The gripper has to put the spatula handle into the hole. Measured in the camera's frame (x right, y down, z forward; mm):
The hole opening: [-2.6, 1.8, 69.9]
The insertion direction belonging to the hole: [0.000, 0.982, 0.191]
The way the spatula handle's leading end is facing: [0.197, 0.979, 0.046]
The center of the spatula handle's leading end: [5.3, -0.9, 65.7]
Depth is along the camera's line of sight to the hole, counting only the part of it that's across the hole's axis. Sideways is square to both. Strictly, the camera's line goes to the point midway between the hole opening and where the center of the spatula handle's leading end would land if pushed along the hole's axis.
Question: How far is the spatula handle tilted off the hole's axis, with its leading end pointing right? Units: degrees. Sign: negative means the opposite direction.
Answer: 12

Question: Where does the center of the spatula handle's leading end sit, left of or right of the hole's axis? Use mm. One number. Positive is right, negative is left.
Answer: 8

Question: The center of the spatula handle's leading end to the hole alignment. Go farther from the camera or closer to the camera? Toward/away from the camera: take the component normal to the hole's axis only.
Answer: Farther

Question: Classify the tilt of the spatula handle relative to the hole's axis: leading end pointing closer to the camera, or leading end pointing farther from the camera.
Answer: Closer
